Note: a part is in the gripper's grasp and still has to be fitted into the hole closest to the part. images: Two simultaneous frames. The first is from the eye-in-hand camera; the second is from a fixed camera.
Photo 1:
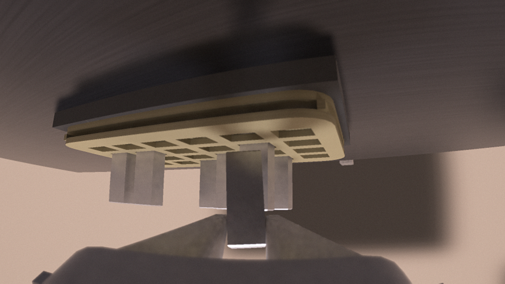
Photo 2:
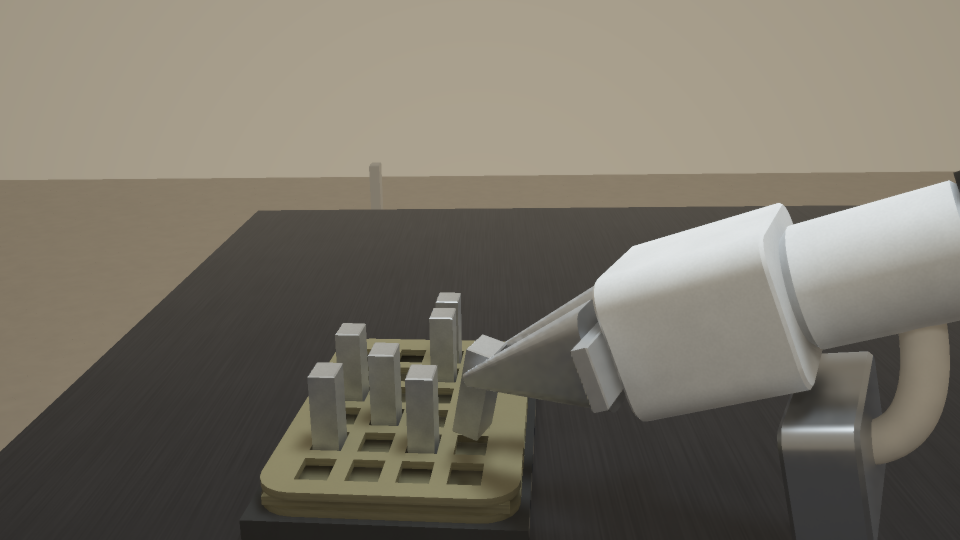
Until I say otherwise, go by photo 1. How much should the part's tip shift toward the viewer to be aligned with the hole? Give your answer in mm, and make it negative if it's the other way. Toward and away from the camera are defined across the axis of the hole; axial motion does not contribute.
-1.0
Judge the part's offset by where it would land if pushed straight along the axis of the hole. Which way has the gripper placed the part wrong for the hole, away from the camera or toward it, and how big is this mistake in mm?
Toward the camera, 1.0 mm.
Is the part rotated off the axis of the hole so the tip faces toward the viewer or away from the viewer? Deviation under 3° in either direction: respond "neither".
away
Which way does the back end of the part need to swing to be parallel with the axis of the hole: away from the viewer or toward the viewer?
away
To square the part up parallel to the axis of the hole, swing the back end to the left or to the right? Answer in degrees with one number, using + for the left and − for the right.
+3
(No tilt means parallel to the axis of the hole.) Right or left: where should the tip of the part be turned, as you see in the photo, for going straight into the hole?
right
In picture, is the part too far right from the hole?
Yes
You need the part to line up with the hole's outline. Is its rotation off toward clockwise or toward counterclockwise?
It's off toward clockwise.
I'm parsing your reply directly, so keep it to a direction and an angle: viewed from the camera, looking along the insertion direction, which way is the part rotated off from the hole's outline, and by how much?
clockwise 20°
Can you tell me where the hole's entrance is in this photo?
(242, 137)
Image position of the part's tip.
(244, 155)
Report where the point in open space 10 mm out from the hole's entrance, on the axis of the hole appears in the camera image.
(241, 160)
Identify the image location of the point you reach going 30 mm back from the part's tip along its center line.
(246, 225)
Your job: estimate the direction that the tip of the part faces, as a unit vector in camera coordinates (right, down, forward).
[-0.04, -0.91, 0.42]
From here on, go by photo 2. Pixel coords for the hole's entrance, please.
(471, 444)
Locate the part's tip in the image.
(472, 428)
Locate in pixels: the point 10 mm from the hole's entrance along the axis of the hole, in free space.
(470, 422)
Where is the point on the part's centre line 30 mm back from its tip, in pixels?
(483, 364)
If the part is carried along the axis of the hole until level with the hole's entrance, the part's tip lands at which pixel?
(472, 446)
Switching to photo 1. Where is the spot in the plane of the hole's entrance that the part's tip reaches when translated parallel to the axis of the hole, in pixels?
(244, 136)
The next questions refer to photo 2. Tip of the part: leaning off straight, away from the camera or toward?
Away
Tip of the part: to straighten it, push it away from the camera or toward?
Toward
